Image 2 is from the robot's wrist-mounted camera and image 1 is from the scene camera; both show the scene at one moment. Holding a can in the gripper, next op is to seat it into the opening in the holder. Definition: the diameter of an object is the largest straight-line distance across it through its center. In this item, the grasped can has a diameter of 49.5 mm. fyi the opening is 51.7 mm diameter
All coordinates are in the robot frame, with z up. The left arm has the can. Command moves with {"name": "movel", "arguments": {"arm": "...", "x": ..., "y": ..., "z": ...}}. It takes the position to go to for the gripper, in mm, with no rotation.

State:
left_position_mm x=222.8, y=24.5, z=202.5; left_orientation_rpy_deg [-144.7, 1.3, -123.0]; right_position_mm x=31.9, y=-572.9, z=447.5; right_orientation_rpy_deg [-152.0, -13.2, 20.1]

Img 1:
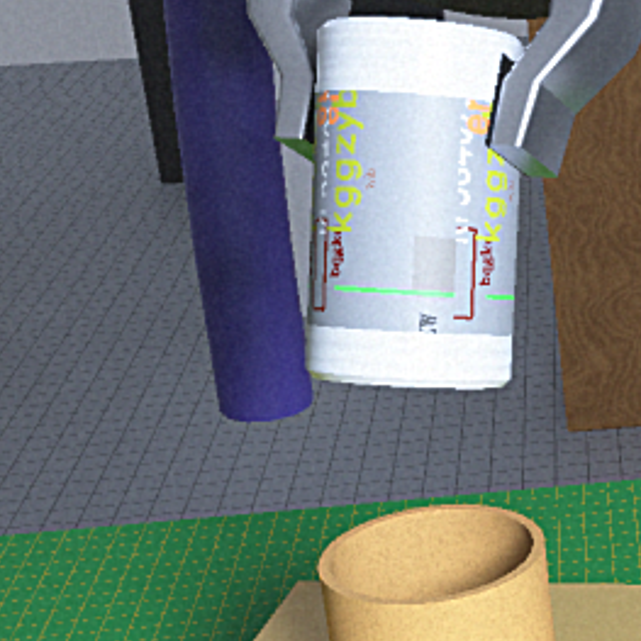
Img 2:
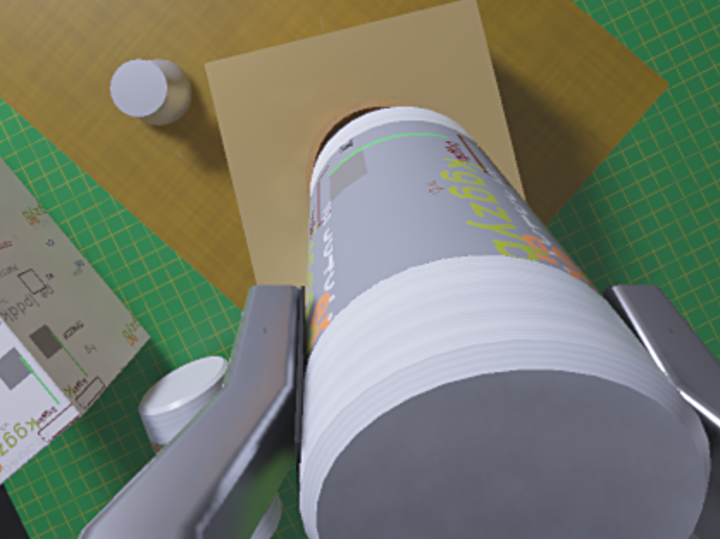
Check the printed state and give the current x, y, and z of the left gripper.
x=222.8, y=24.5, z=202.5
